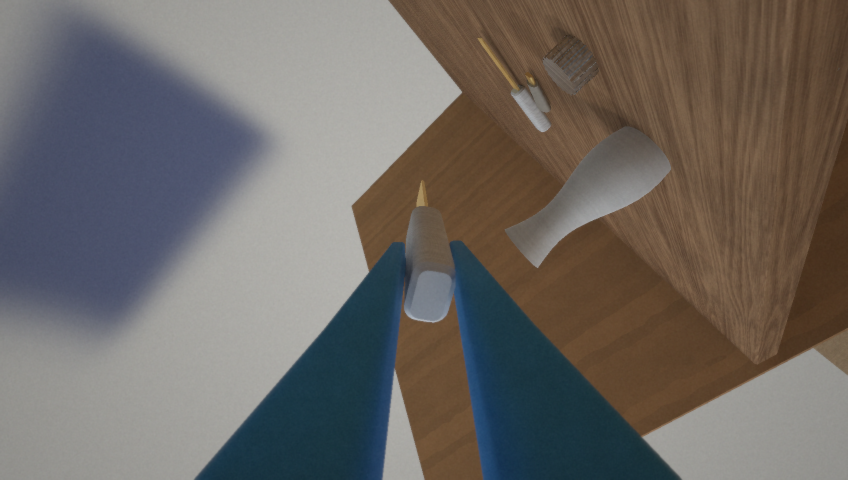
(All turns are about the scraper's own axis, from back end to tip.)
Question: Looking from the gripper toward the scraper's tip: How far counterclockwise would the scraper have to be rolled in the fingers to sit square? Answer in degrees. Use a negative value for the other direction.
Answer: +14

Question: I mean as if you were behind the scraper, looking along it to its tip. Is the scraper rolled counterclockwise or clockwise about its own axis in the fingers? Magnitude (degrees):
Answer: 14 degrees clockwise
